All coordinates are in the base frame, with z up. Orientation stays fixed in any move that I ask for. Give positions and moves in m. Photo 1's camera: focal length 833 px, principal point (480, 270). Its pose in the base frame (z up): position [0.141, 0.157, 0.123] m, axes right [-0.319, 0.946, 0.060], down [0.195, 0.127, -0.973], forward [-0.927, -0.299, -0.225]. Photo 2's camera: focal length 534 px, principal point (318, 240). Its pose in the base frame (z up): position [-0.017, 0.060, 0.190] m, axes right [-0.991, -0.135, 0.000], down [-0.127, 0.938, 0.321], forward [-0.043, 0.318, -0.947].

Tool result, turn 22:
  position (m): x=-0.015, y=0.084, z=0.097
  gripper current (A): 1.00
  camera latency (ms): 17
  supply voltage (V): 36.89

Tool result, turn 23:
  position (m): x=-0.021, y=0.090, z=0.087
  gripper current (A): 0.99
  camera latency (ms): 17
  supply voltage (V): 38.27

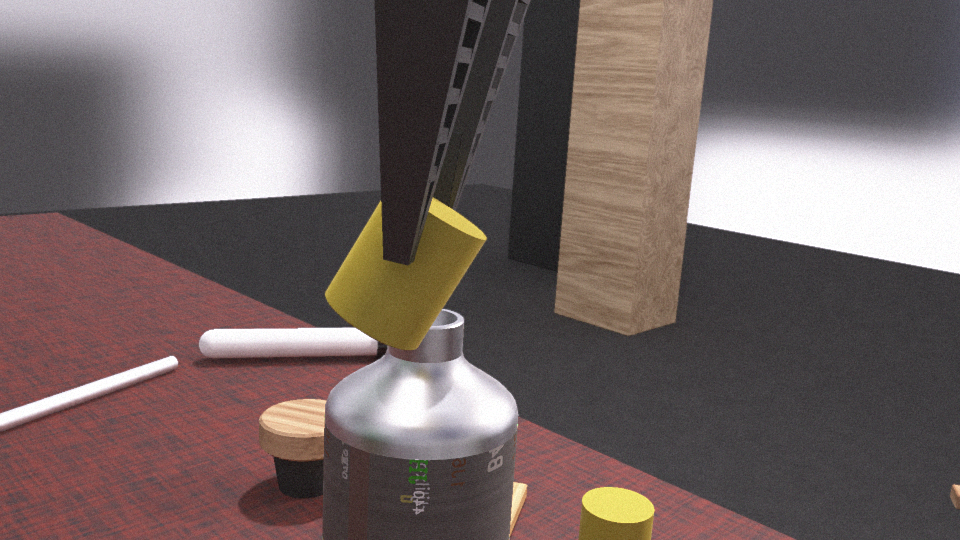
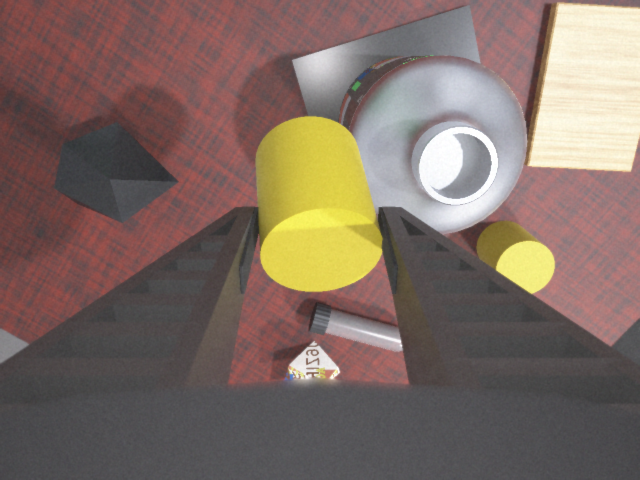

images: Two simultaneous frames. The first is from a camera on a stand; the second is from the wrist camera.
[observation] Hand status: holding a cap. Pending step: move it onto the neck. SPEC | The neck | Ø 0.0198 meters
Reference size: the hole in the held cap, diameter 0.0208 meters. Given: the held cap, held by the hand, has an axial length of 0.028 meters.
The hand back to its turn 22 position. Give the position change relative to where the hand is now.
x=0.006, y=-0.006, z=0.010
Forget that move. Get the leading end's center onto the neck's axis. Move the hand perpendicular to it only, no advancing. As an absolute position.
x=-0.058, y=0.088, z=0.087
